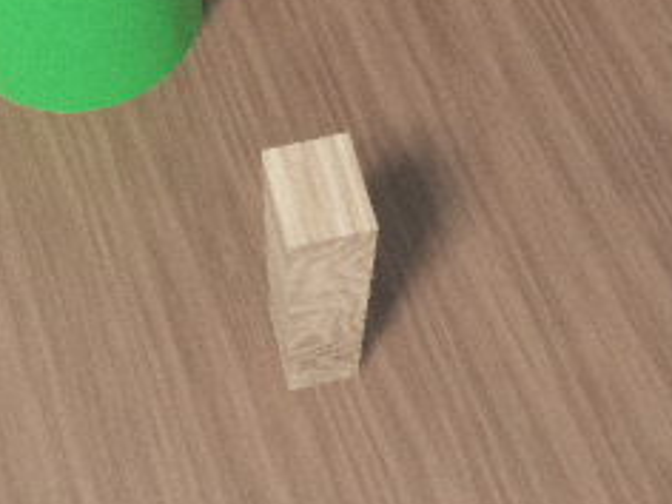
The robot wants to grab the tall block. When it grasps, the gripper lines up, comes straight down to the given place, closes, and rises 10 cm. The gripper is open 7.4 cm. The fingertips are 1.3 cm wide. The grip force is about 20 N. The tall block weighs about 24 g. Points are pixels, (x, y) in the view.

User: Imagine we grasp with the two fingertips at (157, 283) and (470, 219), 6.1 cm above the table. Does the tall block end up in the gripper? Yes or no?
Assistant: Yes
